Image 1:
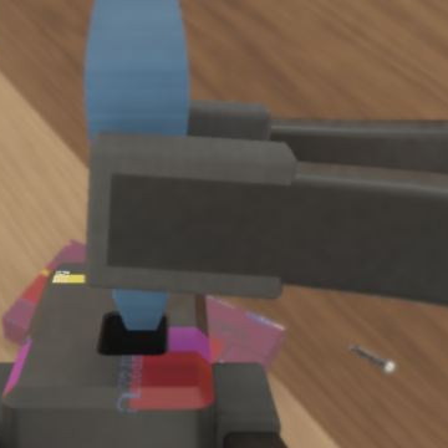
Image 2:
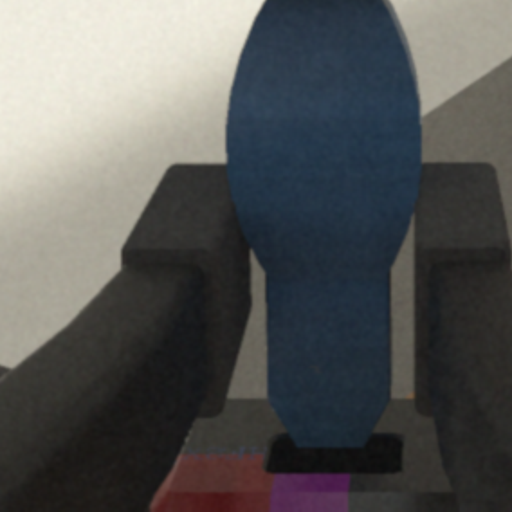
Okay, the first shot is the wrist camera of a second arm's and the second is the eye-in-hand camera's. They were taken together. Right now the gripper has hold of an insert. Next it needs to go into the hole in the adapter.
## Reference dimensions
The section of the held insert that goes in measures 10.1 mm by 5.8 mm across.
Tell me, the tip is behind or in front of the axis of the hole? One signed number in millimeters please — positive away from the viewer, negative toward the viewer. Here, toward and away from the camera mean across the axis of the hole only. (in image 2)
-0.9

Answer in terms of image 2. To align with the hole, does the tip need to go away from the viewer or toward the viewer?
away

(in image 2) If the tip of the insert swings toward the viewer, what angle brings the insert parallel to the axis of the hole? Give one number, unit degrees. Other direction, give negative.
0

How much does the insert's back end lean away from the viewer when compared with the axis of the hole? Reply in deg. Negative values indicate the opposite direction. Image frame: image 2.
0

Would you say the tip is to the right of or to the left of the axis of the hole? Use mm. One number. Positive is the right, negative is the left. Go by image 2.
-0.3

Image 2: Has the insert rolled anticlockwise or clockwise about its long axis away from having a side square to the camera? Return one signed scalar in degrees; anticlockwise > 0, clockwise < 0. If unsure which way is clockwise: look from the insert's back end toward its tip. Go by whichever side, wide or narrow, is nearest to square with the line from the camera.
-4

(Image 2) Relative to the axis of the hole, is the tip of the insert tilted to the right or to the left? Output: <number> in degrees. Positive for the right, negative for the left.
0

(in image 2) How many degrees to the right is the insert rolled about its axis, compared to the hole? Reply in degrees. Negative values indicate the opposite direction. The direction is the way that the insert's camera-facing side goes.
0
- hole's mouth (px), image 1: [134, 332]
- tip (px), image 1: [142, 319]
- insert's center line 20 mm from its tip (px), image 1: [140, 141]
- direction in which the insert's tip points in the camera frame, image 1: [0.01, 0.95, 0.30]
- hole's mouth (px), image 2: [335, 452]
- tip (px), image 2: [331, 438]
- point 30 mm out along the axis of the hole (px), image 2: [332, 104]
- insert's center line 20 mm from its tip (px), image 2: [328, 206]
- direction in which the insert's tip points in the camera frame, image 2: [0.00, 0.99, 0.12]
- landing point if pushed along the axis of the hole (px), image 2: [331, 457]
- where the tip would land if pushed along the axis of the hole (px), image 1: [142, 333]
